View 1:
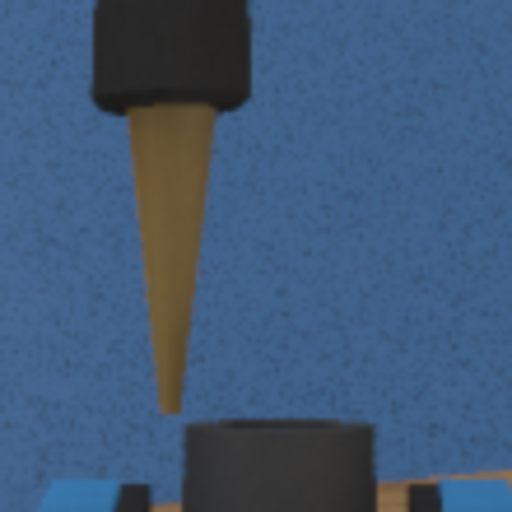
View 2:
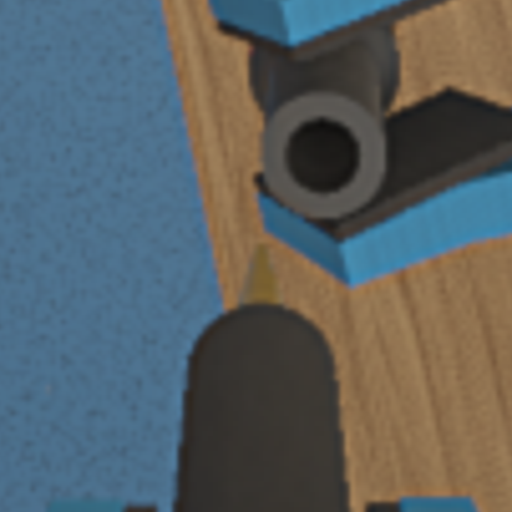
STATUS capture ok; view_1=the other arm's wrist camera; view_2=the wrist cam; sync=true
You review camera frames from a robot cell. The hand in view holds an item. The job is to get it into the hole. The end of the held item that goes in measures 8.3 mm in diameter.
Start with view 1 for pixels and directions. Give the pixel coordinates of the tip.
(170, 413)
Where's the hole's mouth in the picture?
(279, 424)
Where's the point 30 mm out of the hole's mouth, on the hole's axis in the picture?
(279, 21)
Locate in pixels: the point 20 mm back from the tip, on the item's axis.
(171, 153)
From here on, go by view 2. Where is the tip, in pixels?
(261, 251)
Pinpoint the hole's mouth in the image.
(322, 155)
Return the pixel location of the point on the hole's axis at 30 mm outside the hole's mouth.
(320, 285)
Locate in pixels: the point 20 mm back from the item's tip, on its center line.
(261, 349)
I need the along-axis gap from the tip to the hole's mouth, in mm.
0
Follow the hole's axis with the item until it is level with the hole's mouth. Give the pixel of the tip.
(261, 250)
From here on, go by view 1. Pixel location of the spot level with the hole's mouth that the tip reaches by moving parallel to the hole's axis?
(170, 416)
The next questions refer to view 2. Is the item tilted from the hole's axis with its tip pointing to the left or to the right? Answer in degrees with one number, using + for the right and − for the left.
-3.2
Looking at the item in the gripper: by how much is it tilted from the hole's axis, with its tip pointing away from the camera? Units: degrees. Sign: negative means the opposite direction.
-1.0
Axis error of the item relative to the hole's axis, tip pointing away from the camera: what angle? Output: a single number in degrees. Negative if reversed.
-1.0
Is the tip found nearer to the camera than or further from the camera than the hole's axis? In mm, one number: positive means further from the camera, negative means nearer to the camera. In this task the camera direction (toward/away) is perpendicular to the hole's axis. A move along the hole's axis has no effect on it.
12
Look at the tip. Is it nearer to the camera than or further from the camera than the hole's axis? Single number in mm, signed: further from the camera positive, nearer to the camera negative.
12
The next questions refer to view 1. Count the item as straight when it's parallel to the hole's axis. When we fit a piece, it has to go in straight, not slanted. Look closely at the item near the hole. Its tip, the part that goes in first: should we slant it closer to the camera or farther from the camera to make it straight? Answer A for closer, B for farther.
A
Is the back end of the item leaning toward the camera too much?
Yes
